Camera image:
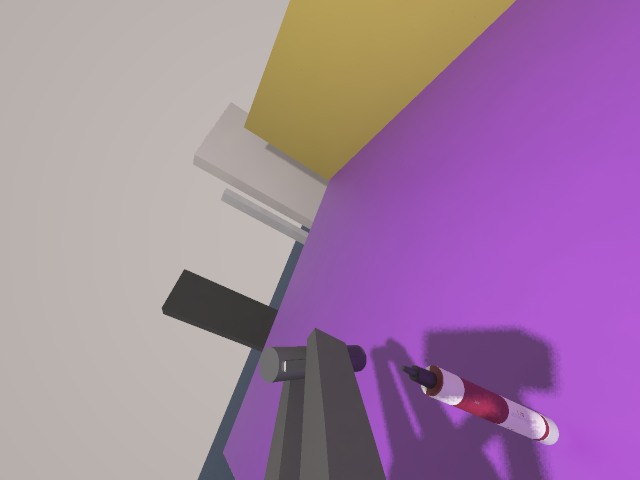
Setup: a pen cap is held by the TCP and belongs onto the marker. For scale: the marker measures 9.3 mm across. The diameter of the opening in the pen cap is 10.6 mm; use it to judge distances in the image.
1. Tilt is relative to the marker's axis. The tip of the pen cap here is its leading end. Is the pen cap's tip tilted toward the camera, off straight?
No.

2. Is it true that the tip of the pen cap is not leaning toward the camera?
Yes

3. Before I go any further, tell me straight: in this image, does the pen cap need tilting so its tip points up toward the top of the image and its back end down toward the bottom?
No

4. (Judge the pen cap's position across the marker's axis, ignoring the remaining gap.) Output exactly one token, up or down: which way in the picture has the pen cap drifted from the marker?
down

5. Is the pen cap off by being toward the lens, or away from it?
Away from the lens, 2.4 mm.

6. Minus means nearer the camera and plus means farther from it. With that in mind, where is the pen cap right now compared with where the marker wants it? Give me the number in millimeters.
+2.4 mm
